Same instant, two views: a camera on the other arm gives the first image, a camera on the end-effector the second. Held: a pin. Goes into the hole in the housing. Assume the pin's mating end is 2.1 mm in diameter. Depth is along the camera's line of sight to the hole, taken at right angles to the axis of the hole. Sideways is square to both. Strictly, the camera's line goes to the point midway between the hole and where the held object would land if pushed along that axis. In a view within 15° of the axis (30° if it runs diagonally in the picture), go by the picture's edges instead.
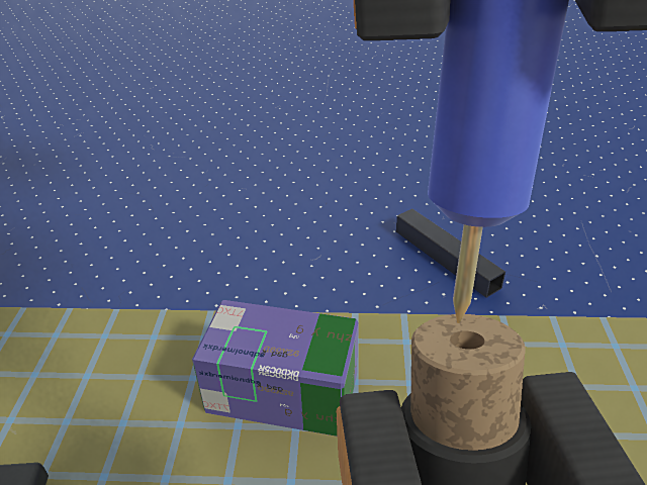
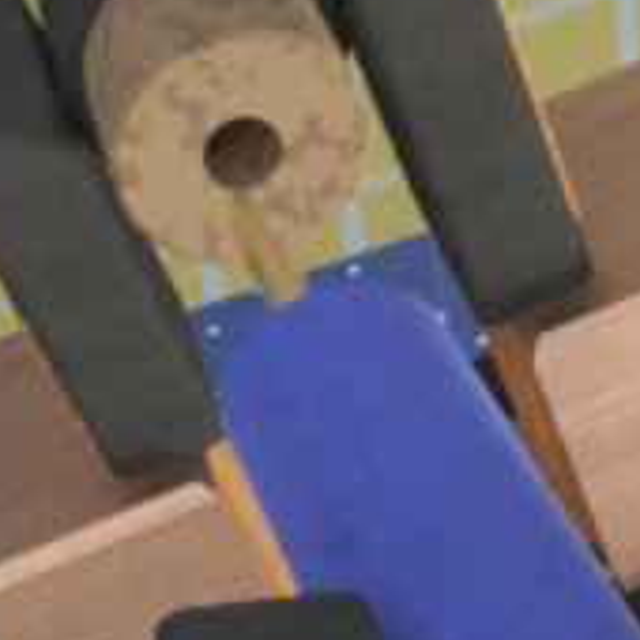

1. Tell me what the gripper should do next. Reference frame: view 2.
Tilt the pin's back end 4° left and 5° to the near side, pivoting on its tip. Move the pin 1.3 mm right. Then push it straight in.
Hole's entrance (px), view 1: (467, 339)
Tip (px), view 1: (458, 322)
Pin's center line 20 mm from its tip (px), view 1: (481, 168)
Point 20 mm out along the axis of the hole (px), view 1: (473, 186)
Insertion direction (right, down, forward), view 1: [0.06, 0.92, 0.38]
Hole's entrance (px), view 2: (243, 153)
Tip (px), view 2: (232, 192)
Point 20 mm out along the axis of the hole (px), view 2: (329, 363)
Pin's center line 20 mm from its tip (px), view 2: (363, 432)
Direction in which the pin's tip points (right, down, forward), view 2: [-0.17, -0.44, 0.88]
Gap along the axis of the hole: 2.7 mm
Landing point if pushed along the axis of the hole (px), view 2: (222, 167)
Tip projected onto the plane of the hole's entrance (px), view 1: (457, 342)
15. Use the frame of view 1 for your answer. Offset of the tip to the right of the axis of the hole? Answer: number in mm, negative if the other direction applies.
-1.1
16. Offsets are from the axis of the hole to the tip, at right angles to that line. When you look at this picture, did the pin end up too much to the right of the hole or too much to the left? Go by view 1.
left
